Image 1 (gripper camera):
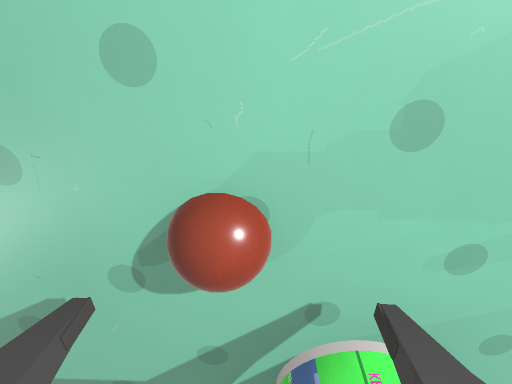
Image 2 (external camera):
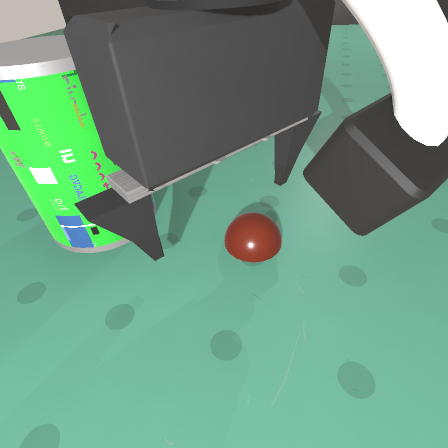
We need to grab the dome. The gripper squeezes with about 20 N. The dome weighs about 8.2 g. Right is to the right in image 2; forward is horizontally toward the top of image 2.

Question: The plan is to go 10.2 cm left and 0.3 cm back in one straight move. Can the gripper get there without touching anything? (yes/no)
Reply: no
